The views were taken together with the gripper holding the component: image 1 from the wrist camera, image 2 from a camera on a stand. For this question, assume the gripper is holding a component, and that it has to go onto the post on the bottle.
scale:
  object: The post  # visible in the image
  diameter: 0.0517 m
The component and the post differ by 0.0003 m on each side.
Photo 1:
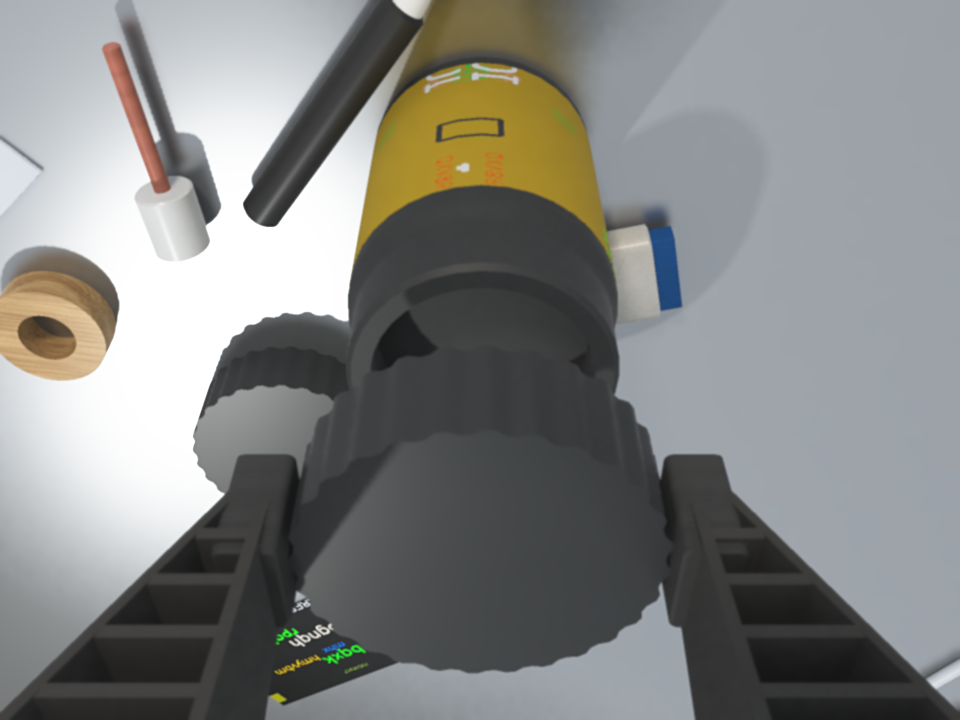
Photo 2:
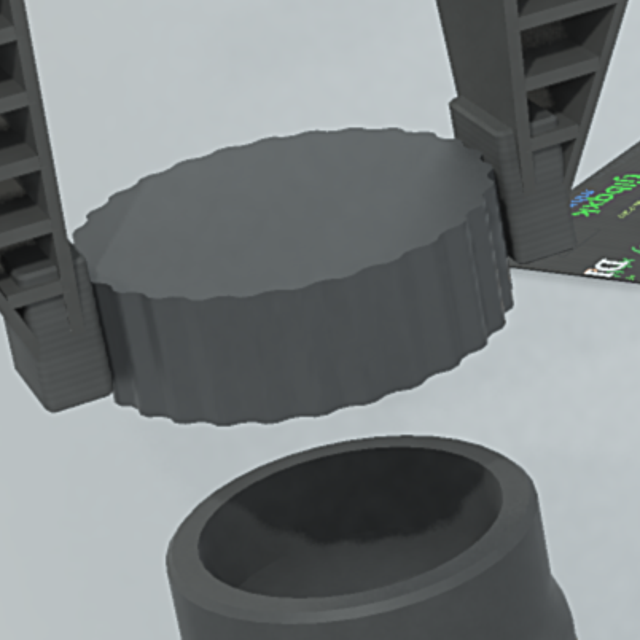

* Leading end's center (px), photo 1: [480, 480]
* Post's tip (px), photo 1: [482, 379]
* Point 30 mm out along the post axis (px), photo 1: [483, 500]
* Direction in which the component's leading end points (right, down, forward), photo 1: [0.00, -0.64, 0.77]
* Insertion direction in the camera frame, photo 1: [0.00, -0.64, 0.77]
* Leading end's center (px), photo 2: [304, 328]
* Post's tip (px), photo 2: [350, 519]
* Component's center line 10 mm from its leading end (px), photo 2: [291, 260]
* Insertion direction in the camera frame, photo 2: [0.16, 0.94, 0.31]
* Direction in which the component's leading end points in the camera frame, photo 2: [0.16, 0.94, 0.31]
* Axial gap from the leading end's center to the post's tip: 28.0 mm
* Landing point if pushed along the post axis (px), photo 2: [340, 513]
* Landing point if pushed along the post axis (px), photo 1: [480, 369]

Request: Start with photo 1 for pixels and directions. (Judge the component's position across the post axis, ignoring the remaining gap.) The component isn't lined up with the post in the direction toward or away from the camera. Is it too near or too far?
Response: Too near

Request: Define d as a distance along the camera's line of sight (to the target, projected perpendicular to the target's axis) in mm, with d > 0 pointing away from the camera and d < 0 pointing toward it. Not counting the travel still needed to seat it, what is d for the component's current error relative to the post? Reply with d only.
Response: -2.5

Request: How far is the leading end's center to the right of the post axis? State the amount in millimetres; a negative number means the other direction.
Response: -0.5
